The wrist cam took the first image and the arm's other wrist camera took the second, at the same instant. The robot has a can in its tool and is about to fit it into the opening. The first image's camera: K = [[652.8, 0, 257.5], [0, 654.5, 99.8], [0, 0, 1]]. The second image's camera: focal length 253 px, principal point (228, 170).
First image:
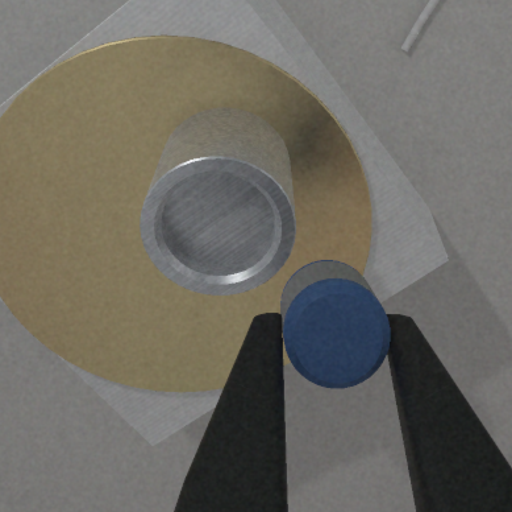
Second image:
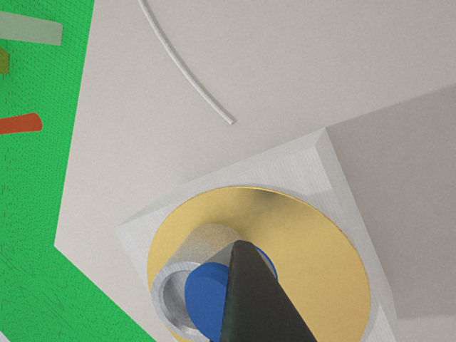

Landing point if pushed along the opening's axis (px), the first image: (324, 293)
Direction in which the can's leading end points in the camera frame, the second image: [0.51, -0.12, 0.85]
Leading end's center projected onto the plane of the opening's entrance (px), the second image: (250, 263)
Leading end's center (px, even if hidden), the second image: (249, 271)
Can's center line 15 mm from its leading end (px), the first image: (333, 325)
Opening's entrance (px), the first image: (217, 229)
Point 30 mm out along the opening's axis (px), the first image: (208, 305)
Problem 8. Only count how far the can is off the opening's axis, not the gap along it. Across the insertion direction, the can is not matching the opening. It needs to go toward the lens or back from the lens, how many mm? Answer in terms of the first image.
Toward the lens, 18.6 mm.
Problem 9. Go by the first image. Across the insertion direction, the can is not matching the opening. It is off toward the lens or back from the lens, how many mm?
Back from the lens, 18.6 mm.
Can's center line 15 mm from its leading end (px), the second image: (226, 294)
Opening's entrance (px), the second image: (193, 304)
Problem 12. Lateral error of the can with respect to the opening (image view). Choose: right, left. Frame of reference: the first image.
Right
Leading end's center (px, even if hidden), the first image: (326, 304)
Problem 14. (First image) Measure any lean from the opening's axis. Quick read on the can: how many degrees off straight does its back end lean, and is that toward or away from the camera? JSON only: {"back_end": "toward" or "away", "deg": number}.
{"back_end": "toward", "deg": 18}
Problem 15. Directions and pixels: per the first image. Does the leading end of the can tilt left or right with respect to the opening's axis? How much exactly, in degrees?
1° left
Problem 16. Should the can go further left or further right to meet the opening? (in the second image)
left
